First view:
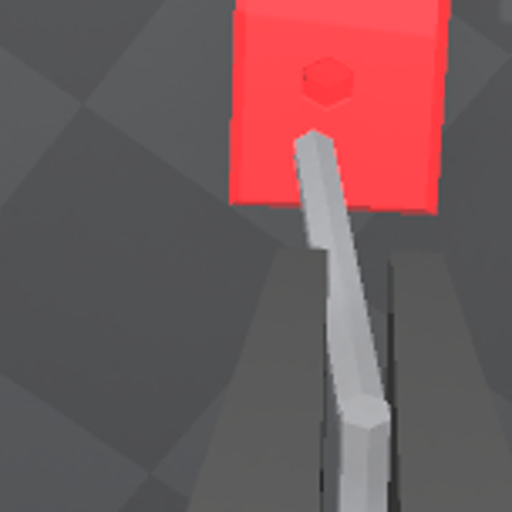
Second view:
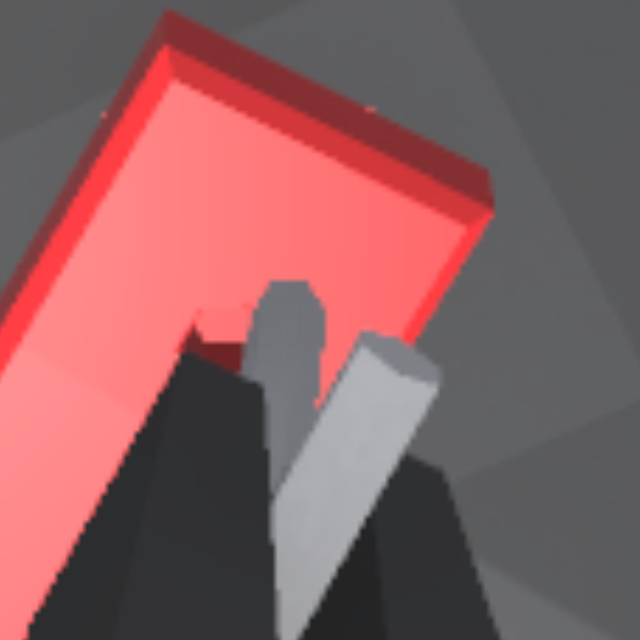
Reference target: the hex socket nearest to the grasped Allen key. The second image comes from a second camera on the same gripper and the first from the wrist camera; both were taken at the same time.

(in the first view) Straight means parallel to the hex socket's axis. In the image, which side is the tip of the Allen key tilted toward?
Left
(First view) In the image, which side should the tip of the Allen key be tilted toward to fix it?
Right
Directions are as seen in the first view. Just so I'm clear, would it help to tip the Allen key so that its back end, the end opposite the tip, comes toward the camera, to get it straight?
Yes
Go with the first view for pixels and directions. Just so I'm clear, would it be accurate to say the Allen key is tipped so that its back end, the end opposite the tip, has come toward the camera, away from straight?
No
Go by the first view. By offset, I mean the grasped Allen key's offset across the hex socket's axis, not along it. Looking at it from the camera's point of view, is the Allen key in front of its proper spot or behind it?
behind
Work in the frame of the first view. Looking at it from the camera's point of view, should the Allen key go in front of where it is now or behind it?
front
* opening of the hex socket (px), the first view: (327, 84)
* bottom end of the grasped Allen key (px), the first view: (312, 147)
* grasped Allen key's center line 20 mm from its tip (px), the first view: (341, 307)
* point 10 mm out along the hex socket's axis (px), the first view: (324, 141)
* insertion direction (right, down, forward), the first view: [0.04, -0.27, 0.96]
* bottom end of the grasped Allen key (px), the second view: (289, 312)
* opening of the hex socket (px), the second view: (227, 348)
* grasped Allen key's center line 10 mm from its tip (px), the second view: (276, 398)
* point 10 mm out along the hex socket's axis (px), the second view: (226, 466)
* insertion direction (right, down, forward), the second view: [0.04, -0.27, 0.96]
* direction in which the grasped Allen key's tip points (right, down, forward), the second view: [0.11, -0.14, 0.98]
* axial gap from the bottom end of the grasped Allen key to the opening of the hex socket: 2.7 mm
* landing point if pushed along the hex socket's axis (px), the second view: (289, 283)
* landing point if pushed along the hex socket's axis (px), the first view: (313, 132)
